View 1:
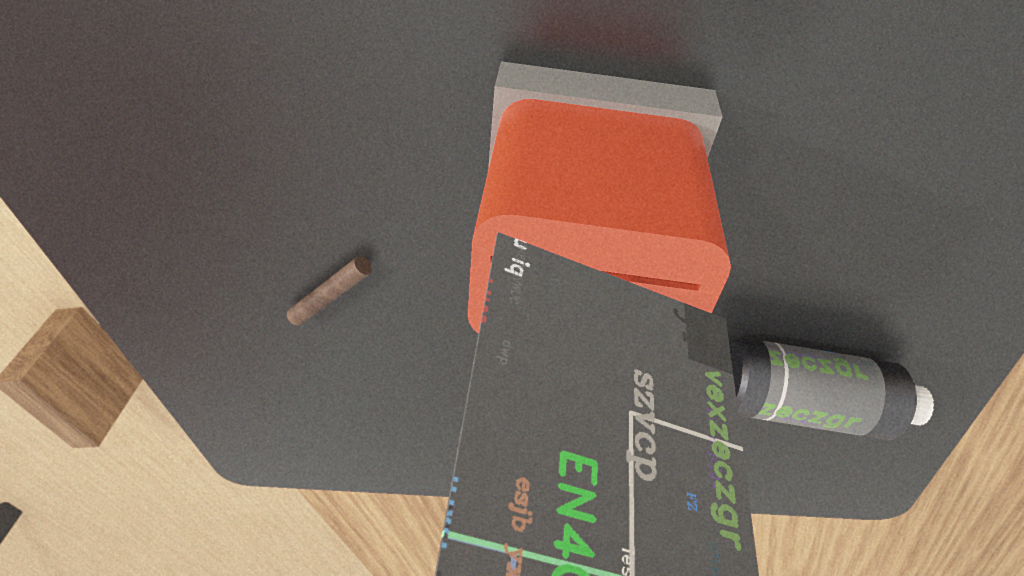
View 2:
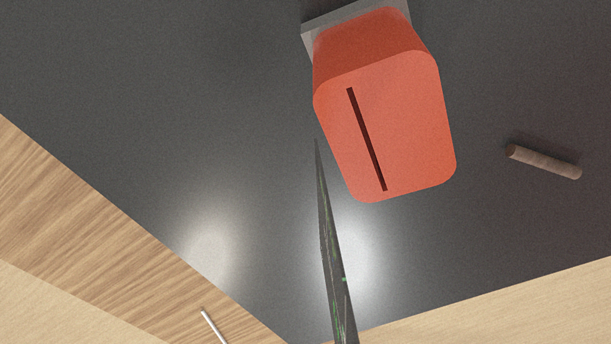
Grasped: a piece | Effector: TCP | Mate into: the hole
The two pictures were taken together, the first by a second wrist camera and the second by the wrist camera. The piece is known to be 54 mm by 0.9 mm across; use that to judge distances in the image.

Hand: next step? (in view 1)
Tilt the piece's tail end 6° to the near side, pivoting on its leading end. Roll it 18° counterclockwise, as seen from its tail end. Move the piece 5 mm left and 22 mm to the far side. Then slide it straight in.

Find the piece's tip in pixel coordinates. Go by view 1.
(616,277)

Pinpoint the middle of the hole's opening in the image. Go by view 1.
(594,273)

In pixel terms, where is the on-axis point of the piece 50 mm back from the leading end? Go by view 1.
(613,515)

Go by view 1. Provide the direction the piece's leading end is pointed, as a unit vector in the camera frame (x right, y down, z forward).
[0.11, -0.76, 0.64]

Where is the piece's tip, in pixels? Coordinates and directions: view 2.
(318,198)

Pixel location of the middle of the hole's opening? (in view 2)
(368,144)

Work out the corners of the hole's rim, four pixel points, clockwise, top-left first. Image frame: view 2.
(345,88), (351,86), (388,190), (383,191)

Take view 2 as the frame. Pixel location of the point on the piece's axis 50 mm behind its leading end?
(338,314)

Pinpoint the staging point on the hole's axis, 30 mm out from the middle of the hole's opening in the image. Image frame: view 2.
(378,190)

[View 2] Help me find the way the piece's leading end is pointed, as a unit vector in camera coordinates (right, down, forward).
[-0.08, -0.58, 0.81]

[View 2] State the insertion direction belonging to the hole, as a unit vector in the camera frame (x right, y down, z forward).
[0.01, -0.61, 0.79]

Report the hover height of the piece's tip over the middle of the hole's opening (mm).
26 mm

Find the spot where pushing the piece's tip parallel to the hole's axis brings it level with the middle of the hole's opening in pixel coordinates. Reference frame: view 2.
(317,159)

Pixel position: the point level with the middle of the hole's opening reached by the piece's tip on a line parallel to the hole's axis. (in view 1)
(614,203)
